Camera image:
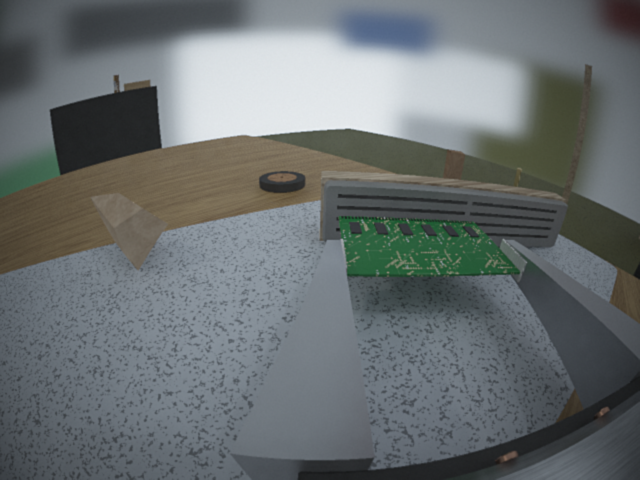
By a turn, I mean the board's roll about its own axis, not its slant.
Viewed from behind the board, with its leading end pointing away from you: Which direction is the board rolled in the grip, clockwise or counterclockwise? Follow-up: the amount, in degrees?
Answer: Clockwise, 2°
